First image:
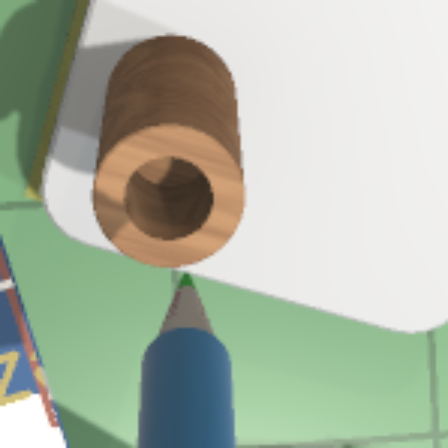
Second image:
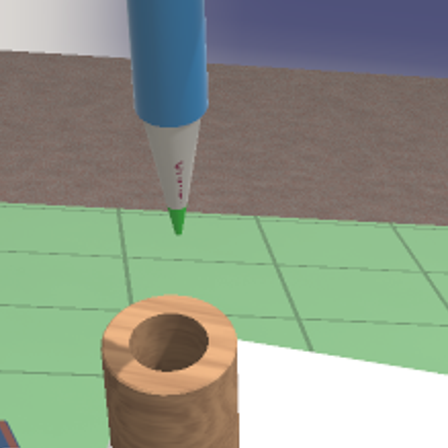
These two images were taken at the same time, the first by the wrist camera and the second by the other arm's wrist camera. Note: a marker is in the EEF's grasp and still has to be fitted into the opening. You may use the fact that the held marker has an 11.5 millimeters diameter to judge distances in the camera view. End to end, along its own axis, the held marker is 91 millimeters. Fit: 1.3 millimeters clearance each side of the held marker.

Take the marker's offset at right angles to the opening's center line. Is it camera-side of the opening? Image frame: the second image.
Yes.
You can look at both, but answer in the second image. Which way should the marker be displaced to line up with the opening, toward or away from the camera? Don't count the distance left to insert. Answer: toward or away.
away
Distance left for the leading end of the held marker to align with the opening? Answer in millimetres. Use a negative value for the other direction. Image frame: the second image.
2.8
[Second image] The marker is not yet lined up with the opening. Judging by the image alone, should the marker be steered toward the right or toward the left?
Toward the left
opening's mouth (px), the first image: (168, 199)
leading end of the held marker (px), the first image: (186, 276)
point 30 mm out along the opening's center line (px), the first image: (166, 281)
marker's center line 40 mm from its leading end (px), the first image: (186, 419)
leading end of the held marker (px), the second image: (178, 233)
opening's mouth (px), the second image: (168, 341)
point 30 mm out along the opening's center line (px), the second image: (160, 215)
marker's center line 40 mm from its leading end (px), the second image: (167, 36)
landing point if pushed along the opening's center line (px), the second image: (184, 344)
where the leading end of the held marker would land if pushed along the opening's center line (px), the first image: (186, 204)
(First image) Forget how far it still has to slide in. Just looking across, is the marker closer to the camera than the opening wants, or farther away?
farther away
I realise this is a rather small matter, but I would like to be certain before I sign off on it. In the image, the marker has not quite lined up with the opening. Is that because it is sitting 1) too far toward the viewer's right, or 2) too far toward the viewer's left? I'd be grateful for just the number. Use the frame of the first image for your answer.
1
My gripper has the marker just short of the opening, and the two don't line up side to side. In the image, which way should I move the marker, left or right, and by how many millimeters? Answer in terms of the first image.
Left, 2.8 mm
